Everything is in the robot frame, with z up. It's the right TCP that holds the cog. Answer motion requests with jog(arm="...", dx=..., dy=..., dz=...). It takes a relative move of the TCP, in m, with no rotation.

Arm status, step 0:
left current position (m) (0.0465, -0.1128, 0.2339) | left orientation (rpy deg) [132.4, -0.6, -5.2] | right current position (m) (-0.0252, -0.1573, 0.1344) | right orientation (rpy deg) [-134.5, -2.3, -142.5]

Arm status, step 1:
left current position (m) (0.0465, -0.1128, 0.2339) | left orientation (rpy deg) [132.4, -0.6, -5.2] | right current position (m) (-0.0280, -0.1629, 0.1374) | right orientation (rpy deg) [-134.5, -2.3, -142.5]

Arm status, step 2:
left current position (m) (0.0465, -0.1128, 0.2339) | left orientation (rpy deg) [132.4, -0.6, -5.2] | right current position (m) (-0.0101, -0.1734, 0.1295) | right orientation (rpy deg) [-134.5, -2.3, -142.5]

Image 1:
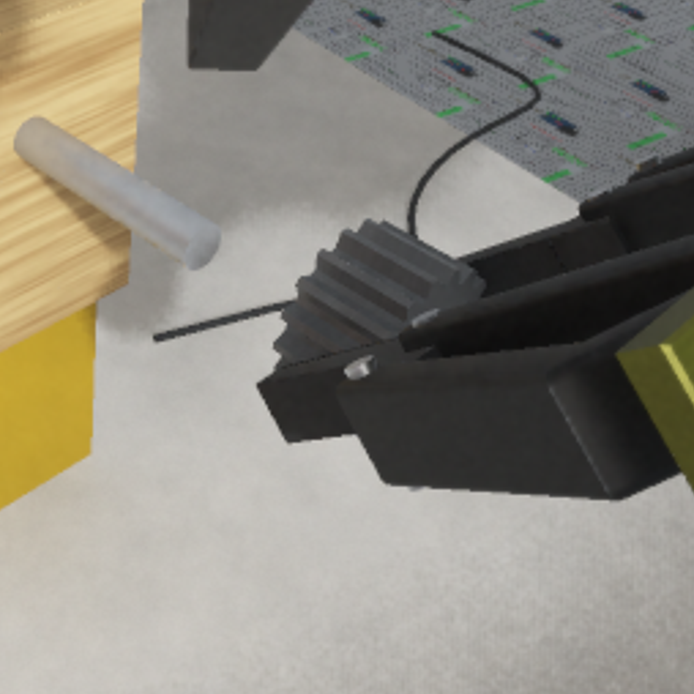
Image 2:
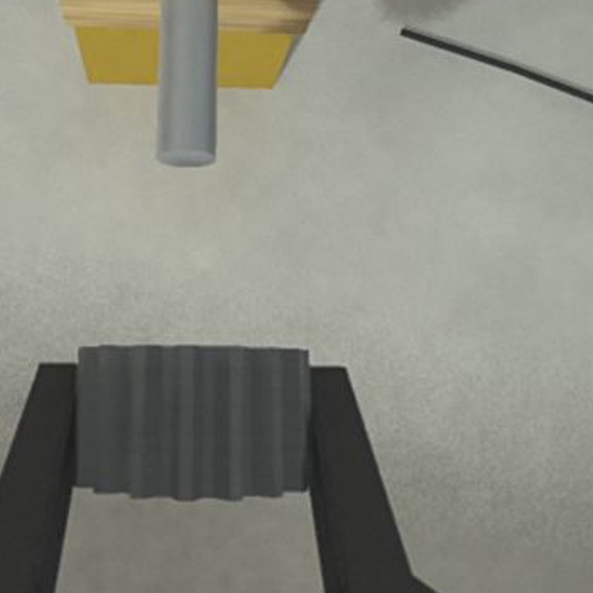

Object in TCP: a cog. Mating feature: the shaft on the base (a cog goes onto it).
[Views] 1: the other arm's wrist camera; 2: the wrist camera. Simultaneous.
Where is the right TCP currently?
(-0.0101, -0.1734, 0.1295)
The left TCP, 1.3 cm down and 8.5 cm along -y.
jog(arm="left", dx=0.0000, dy=-0.0850, dz=-0.0130)
